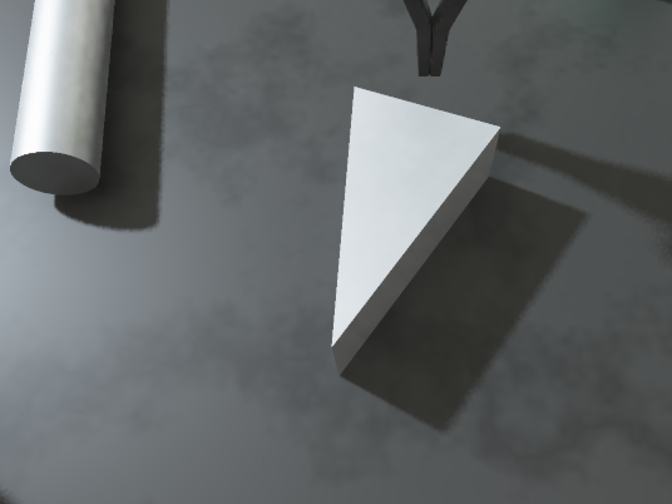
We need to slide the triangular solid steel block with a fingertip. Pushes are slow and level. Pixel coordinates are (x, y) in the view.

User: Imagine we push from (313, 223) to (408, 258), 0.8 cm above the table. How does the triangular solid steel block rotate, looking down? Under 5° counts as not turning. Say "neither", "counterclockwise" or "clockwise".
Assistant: counterclockwise
